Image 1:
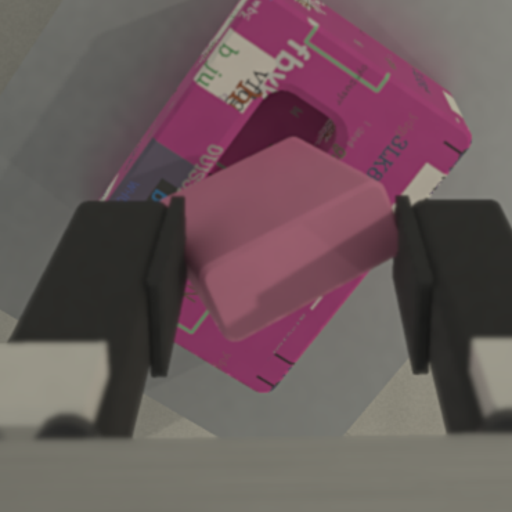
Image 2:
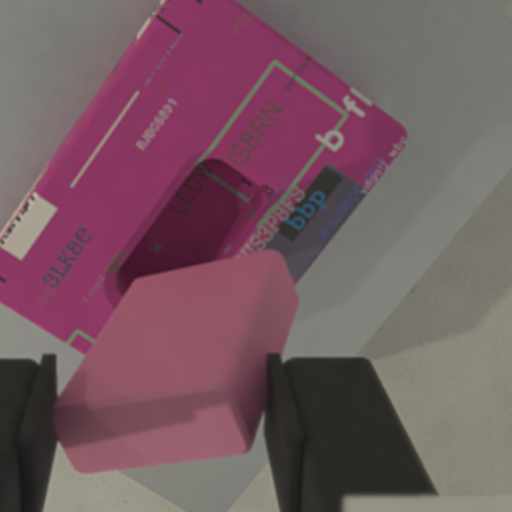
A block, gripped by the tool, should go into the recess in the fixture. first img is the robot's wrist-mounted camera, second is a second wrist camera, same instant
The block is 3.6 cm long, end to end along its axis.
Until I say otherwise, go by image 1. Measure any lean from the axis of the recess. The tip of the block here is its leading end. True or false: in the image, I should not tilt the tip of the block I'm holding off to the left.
True

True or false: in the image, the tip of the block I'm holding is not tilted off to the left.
False

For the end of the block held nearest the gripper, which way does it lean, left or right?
right

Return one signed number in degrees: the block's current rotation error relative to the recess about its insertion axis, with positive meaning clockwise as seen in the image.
33.7

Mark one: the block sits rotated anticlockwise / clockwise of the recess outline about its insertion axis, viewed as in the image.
clockwise

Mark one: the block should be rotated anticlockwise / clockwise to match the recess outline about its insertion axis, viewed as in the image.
anticlockwise

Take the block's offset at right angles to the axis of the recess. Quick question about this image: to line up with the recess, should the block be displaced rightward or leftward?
It should be displaced rightward.

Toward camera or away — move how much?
2.1 mm away from the camera.

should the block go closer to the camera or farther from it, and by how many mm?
farther from the camera, 2.1 mm

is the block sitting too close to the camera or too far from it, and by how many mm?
too close to the camera, 2.1 mm

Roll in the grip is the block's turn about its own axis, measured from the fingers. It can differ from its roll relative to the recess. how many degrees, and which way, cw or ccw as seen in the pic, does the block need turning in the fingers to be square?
22.7° cw

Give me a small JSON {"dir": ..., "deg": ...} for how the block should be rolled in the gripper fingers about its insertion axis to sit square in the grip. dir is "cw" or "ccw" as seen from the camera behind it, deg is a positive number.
{"dir": "cw", "deg": 22.7}

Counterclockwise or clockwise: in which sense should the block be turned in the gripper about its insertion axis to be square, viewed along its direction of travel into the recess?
Clockwise

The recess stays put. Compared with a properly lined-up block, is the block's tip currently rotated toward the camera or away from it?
The tip is rotated 12.9° away from the camera.

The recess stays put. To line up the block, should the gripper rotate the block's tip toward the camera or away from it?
Rotate the tip 12.9° toward the camera.
